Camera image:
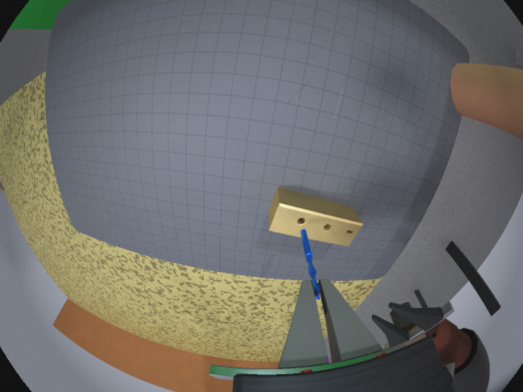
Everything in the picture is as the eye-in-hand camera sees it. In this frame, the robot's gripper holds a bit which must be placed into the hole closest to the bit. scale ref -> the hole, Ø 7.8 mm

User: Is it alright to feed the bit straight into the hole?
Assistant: Yes. It's lined up and straight, so slide it straight in.
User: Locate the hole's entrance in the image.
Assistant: (301, 221)
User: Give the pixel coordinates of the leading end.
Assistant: (303, 231)
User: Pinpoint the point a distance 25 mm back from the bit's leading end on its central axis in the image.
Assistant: (307, 250)
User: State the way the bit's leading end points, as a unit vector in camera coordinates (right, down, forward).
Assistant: [0.00, -0.48, 0.88]
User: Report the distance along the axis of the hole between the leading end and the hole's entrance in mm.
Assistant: 14.3 mm
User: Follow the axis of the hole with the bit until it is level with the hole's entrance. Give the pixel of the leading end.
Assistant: (300, 221)
